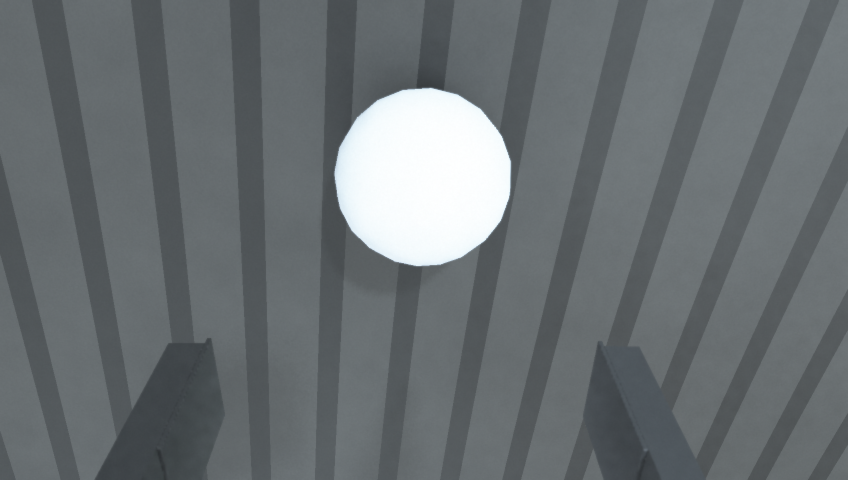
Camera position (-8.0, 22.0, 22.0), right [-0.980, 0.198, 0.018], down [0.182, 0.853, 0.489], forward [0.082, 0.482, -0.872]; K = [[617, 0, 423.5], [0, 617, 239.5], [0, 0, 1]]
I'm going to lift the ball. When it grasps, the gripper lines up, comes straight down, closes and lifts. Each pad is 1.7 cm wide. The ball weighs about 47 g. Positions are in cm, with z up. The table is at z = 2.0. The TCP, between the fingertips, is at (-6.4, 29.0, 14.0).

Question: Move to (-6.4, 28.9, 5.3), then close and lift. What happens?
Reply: It's held firmly, and lifts cleanly.

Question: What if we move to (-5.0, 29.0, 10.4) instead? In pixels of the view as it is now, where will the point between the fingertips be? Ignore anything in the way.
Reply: (345, 277)

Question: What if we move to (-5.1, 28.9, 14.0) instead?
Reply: (328, 385)
